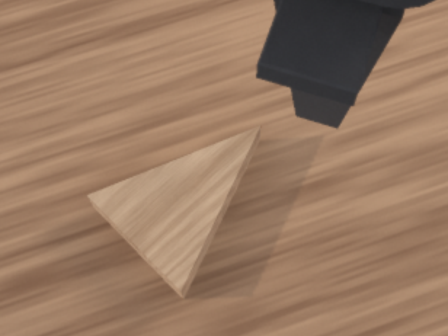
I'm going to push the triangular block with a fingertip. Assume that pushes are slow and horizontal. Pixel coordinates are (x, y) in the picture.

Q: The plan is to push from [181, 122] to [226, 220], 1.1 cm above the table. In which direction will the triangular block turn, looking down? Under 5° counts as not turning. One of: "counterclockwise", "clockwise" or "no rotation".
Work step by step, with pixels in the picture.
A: In the picture, it goes mostly down.
The center of mass is at [178, 208].
The push's line passes right of the center of mass.
Pushing down, right of the center of mass, turns it clockwise.
Answer: clockwise
